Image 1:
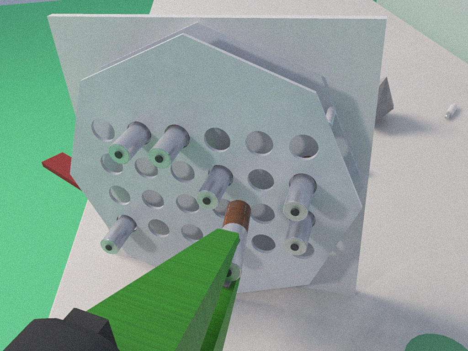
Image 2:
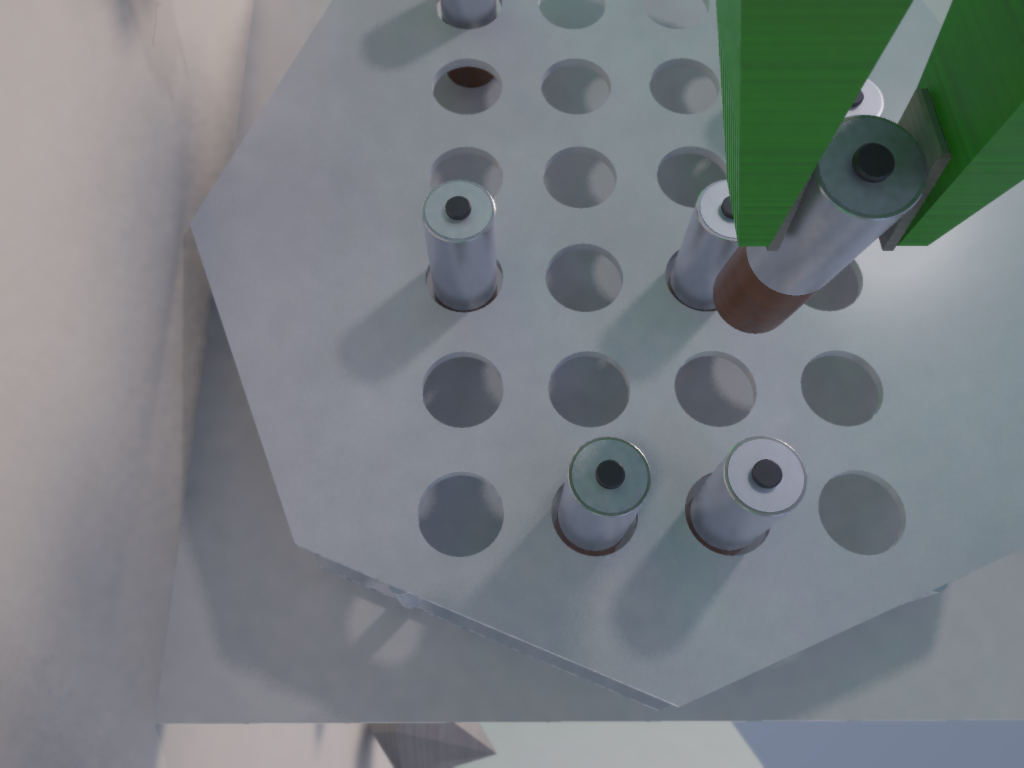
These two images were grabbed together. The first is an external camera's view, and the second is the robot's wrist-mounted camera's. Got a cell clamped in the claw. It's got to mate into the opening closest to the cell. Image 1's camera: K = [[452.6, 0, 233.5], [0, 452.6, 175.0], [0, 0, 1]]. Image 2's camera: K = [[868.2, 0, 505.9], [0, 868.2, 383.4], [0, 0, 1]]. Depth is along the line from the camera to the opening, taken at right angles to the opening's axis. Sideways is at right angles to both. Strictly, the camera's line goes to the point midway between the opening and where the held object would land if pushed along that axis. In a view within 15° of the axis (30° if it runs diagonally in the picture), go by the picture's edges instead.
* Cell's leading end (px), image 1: (238, 209)
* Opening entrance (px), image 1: (260, 180)
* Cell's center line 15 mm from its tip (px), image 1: (235, 226)
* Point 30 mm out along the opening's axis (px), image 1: (248, 209)
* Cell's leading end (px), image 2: (751, 296)
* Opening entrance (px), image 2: (715, 388)
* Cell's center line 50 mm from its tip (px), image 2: (871, 165)
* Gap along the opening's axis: 31.2 mm
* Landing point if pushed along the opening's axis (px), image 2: (713, 365)
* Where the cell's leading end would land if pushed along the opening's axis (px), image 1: (252, 179)

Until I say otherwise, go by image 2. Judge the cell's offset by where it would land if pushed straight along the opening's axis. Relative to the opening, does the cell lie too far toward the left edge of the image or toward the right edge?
It lies too far toward the left edge.

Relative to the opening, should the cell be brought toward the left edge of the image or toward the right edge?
It should be brought toward the right edge.

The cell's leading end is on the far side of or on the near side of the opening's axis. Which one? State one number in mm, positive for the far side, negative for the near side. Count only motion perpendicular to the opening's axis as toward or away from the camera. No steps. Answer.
+4.4

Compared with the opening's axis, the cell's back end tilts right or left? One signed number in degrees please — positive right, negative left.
+6

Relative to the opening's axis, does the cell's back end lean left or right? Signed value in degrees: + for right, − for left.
+6

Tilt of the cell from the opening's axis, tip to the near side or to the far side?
Far side

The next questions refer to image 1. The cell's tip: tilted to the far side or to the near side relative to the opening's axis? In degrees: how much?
Far side, 4°

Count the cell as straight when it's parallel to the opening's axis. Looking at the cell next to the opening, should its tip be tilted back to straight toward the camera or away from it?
Its tip should be tilted back toward the camera.

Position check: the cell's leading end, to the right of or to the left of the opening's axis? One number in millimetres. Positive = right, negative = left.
-4.9
